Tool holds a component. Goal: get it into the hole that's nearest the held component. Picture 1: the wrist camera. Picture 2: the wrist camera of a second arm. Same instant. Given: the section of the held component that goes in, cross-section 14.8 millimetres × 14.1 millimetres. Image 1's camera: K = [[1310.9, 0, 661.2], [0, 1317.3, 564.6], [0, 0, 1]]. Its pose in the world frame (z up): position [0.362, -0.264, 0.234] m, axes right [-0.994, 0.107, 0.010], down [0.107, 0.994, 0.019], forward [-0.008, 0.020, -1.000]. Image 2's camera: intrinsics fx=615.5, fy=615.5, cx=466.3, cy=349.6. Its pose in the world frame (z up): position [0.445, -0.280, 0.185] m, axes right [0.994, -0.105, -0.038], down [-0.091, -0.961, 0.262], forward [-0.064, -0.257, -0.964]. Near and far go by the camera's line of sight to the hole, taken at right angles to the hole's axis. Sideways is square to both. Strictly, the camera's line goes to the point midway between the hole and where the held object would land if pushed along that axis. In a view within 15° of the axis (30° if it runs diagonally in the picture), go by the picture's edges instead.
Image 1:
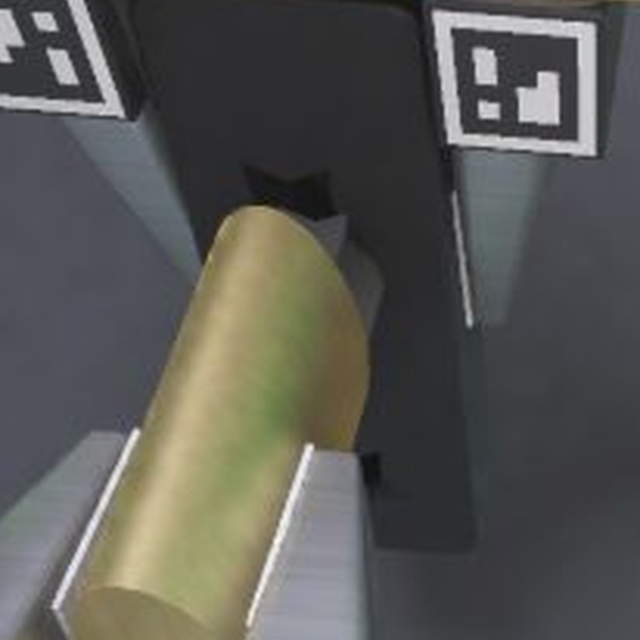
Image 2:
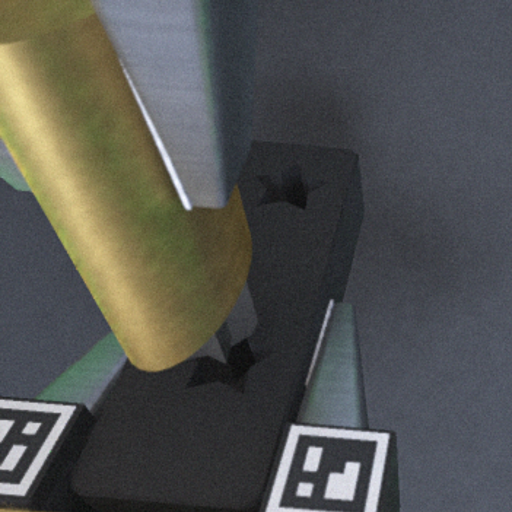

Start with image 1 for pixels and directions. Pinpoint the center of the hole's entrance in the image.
(295, 216)
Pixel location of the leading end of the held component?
(321, 244)
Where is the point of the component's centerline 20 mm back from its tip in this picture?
(278, 377)
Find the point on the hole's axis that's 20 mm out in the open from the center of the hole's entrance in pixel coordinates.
(248, 339)
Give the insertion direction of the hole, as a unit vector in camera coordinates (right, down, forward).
[0.07, -0.79, 0.61]
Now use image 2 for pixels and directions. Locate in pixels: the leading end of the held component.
(214, 340)
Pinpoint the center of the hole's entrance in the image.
(226, 358)
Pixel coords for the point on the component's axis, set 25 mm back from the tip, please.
(169, 223)
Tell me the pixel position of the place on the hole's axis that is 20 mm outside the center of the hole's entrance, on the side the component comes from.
(189, 278)
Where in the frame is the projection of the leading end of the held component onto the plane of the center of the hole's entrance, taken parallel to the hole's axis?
(216, 343)
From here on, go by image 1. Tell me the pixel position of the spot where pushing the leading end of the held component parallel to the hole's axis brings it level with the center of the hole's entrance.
(323, 239)
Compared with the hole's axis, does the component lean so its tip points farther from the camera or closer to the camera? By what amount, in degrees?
4° closer
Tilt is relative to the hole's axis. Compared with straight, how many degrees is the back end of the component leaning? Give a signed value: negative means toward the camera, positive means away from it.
+4°
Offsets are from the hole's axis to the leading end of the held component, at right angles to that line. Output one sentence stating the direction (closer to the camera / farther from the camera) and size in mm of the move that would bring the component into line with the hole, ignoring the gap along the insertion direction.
Move it 1.5 mm closer to the camera.
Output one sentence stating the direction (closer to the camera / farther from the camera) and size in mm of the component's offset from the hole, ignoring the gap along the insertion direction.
The component is 1.5 mm farther from the camera.
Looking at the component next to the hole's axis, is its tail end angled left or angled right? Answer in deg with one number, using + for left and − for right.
-1
